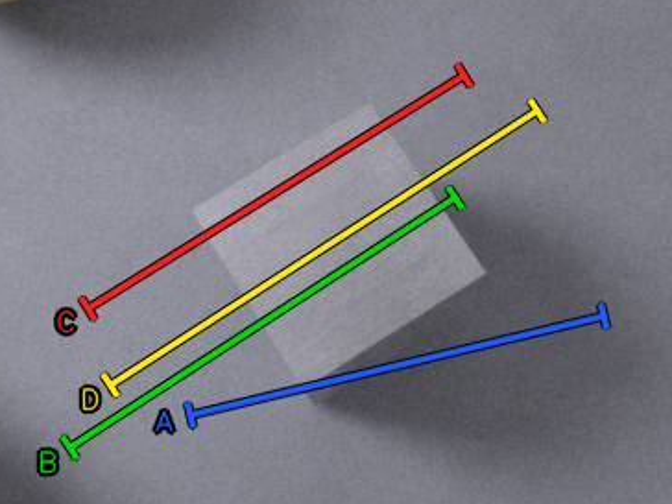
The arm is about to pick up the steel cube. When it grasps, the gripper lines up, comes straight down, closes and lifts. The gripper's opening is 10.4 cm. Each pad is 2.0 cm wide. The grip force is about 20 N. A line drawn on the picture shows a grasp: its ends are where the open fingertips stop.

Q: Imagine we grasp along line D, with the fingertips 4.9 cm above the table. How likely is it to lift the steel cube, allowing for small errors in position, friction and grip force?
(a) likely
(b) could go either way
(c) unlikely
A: c
